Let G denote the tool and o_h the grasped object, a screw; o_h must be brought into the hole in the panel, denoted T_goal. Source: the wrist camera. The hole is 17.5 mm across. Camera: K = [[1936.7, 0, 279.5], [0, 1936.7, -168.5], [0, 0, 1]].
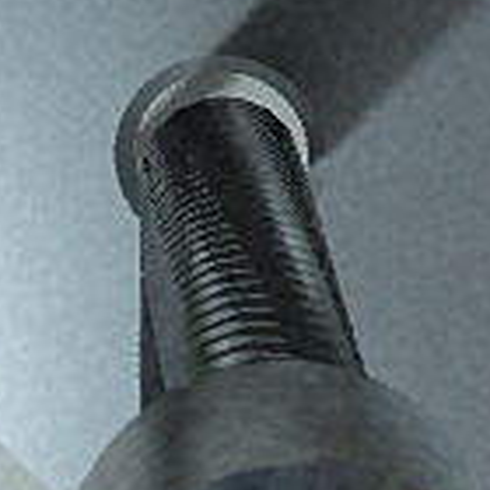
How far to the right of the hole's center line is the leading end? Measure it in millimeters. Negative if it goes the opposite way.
0.4
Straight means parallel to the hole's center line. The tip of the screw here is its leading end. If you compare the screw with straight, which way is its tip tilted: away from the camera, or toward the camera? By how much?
Away from the camera, 7 degrees
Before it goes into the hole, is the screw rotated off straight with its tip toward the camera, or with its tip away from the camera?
It's rotated with its tip away from the camera.
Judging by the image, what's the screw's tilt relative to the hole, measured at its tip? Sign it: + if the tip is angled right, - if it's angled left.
-5°
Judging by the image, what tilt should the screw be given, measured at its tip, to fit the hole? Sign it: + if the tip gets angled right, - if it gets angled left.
5°
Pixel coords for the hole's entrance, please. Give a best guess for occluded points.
(220, 157)
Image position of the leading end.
(221, 172)
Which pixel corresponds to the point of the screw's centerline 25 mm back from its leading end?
(233, 253)
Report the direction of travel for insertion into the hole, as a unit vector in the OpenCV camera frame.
[0.05, -0.19, 0.98]
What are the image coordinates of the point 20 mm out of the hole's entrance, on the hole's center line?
(203, 236)
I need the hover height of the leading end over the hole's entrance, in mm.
5.2
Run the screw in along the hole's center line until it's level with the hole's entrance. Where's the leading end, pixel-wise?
(225, 153)
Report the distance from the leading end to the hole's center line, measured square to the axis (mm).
0.7
